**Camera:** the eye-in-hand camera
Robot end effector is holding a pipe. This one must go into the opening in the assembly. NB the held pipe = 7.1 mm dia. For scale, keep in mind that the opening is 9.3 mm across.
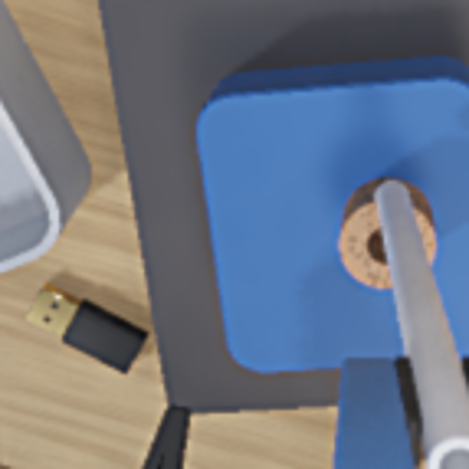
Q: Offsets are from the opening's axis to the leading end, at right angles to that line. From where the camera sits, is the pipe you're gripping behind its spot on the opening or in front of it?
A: In front
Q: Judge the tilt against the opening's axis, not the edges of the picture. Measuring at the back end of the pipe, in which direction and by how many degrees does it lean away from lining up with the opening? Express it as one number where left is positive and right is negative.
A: -4°
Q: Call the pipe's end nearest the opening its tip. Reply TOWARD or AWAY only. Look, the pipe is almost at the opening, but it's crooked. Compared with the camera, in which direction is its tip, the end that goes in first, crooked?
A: AWAY
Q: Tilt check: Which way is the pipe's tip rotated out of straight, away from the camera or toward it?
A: The tip is rotated 7° away from the camera.
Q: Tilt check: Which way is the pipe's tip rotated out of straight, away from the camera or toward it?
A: The tip is rotated 7° away from the camera.
